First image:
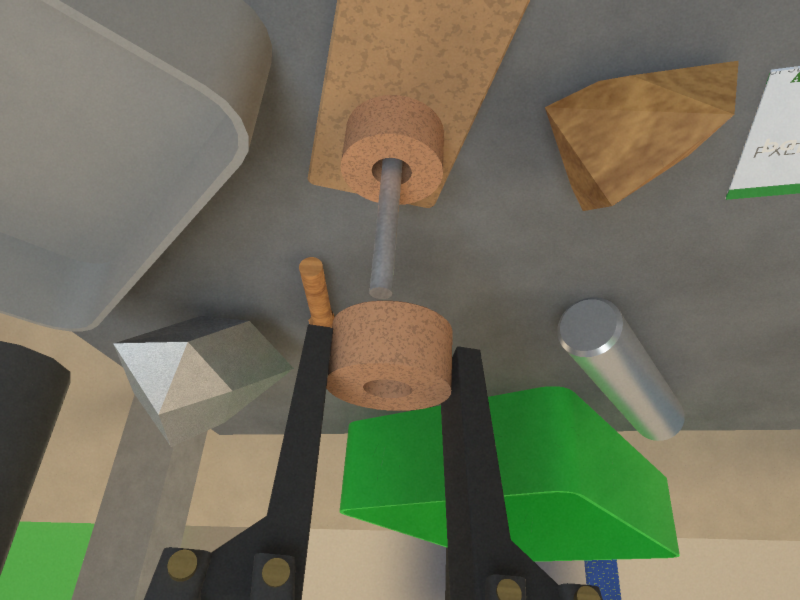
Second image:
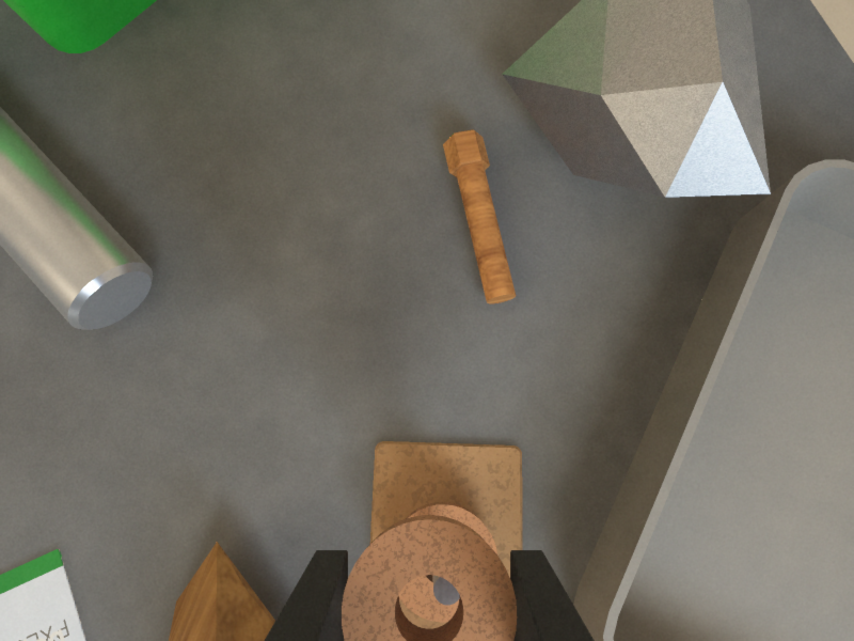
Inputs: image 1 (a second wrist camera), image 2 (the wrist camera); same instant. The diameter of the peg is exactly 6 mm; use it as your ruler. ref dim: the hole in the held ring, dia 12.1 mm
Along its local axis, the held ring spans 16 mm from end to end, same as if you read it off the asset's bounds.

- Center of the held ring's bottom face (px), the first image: (392, 329)
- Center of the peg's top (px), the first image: (380, 293)
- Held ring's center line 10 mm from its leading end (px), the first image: (389, 365)
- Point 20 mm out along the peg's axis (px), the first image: (374, 362)
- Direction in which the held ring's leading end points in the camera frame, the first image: [0.06, -0.86, 0.51]
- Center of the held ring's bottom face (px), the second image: (429, 595)
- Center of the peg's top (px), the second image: (447, 589)
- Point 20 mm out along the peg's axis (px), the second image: (450, 609)
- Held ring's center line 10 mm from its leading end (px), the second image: (429, 605)
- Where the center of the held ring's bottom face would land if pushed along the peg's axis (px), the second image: (429, 586)
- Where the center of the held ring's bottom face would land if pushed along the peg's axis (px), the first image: (394, 296)
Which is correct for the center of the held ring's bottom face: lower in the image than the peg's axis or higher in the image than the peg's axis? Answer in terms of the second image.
Higher
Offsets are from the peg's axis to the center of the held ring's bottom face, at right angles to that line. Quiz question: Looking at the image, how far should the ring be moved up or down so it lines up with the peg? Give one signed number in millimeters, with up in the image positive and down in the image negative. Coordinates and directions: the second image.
-0.6 mm
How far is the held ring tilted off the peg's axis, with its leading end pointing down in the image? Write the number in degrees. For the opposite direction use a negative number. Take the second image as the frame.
+1
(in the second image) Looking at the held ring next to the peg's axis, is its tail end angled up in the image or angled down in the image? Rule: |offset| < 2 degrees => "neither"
neither
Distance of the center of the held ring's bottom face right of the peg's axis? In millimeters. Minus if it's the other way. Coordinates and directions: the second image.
-3.9
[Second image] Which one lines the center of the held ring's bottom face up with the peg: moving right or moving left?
Right
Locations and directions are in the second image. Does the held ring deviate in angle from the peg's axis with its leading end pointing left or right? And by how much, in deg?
0 degrees
